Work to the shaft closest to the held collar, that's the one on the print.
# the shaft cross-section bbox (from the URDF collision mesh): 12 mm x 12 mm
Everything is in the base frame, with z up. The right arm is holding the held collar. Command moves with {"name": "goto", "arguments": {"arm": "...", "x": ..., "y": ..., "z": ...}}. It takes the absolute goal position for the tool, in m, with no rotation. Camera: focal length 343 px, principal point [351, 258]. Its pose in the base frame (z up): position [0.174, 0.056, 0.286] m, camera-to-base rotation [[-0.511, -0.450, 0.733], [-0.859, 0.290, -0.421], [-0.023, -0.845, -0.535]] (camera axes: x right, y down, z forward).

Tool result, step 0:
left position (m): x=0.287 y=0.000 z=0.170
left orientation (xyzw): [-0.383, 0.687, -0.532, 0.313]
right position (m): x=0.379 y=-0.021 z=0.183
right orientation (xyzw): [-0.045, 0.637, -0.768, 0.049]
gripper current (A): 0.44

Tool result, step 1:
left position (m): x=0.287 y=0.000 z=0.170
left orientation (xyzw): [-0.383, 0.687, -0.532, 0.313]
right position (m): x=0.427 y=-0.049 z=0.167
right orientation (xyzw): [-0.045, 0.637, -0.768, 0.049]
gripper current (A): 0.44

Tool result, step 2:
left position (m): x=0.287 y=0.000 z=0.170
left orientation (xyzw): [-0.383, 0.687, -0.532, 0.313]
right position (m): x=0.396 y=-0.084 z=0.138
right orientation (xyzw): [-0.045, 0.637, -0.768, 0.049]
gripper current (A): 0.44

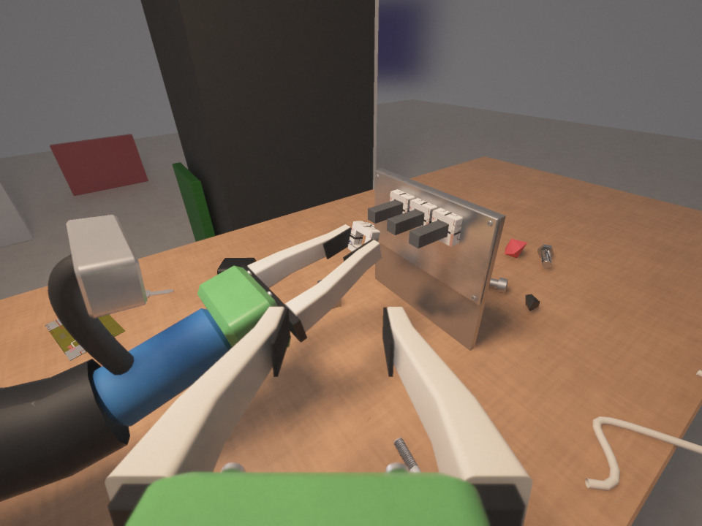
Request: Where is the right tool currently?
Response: x=0.396 y=-0.084 z=0.138

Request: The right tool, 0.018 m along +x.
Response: {"name": "goto", "arguments": {"arm": "right", "x": 0.414, "y": -0.084, "z": 0.138}}

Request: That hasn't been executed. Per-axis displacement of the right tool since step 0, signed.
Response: x=0.017 y=-0.063 z=-0.045
